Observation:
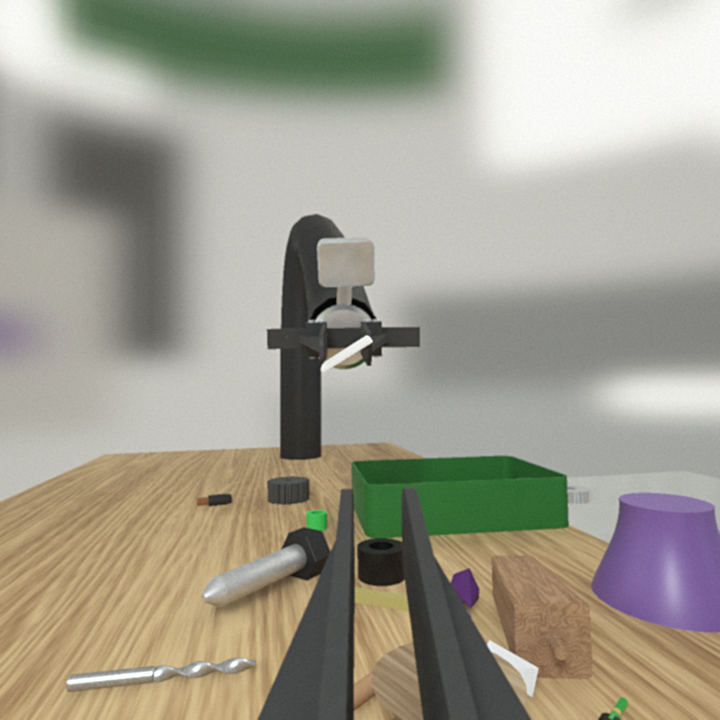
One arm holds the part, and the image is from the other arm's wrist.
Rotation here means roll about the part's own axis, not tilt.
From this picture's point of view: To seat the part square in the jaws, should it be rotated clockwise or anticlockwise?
clockwise
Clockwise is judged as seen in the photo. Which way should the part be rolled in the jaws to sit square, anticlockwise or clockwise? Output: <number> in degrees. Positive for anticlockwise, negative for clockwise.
-31
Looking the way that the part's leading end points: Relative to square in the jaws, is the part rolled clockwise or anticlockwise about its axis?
clockwise
